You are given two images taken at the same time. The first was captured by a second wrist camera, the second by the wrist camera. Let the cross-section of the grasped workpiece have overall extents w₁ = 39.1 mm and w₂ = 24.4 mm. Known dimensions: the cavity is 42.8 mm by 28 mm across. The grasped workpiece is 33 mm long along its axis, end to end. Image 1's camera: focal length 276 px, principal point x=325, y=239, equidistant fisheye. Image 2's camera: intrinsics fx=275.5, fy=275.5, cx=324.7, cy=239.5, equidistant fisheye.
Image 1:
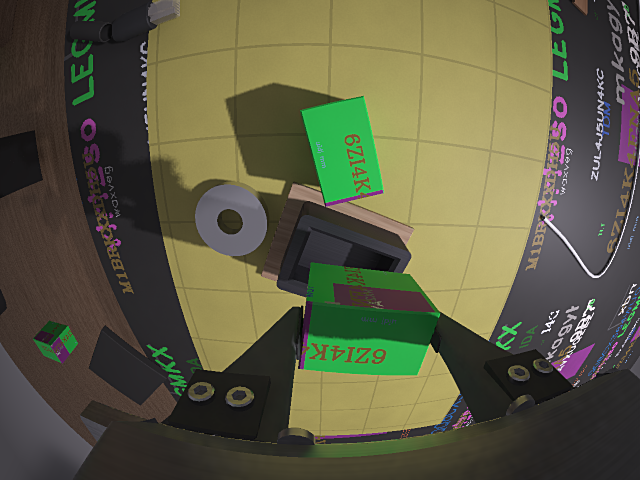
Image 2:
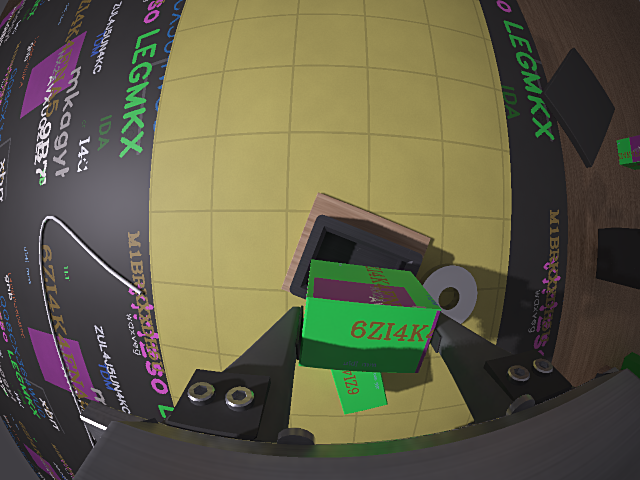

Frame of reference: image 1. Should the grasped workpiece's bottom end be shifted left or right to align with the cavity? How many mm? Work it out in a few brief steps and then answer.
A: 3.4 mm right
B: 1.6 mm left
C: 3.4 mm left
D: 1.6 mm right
Leading end at x=356, y=296, cavity at x=343, y=271
Gap along the axis ≈ 24.3 mm
Pushed straight in, it lands at x=350, y=266
Its miss has a component of 7.2 px right
Scale that way ≈ 2.1 px/mm
Offset = 7.2 / 2.1 = 3.4 mm
=> C

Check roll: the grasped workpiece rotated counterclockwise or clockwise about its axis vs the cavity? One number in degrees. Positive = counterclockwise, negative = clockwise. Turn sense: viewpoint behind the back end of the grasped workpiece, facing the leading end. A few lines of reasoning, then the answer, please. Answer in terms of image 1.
Across its leading end, its midline runs from x=308, y=291 to x=401, y=300
Matched to the cavity, that would run from x=311, y=280 to x=397, y=310
So it's rolled about 13° counterclockwise
=> 13

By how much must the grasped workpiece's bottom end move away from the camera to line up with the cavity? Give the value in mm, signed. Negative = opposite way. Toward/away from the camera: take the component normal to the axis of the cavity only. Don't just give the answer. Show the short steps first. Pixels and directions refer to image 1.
Image 1: leading end at x=356, y=296, cavity at x=343, y=271
Image 2: leading end at x=356, y=293, cavity at x=357, y=274
Let g be the gap along the axis, d the offset away from image 1's camera, and s the offset to the right in image 1
s ≈ 3.4 mm
In image 1 it looks 10.6 mm out along the axis: 0.52 g + 0.85 d - 0.02 s = 10.6
In image 2 it looks 6.6 mm out along the axis: 0.23 g - 0.92 d - 0.31 s = 6.6
Solving: g = 24.2 mm, d = -2.3 mm
=> 2.3

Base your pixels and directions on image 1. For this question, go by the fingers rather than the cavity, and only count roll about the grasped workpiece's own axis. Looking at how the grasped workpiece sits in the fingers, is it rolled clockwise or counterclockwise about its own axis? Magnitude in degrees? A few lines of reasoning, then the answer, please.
Across its leading end, its midline runs from x=308, y=291 to x=401, y=300
Square in the fingers, that would run from x=308, y=297 to x=402, y=295
So it's rolled about 8° clockwise
=> 8 deg clockwise

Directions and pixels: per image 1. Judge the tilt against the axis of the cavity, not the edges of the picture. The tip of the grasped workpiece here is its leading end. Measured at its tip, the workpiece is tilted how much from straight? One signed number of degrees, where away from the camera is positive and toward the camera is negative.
+10°

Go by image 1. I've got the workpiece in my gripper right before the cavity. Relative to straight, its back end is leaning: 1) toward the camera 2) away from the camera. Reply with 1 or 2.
1
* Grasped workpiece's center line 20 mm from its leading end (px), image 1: x=363, y=322
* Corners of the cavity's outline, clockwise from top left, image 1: x=311, y=231, x=395, y=261, x=370, y=305, x=291, y=281
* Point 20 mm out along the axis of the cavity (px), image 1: x=347, y=296
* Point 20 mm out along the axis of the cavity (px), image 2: x=362, y=284
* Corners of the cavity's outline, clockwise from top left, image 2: x=326, y=231, x=407, y=263, x=385, y=314, x=305, y=285
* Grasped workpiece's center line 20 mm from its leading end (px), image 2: x=363, y=319
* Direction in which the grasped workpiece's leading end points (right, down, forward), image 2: [-0.01, -0.25, 0.97]
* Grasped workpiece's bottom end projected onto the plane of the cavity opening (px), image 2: x=351, y=280
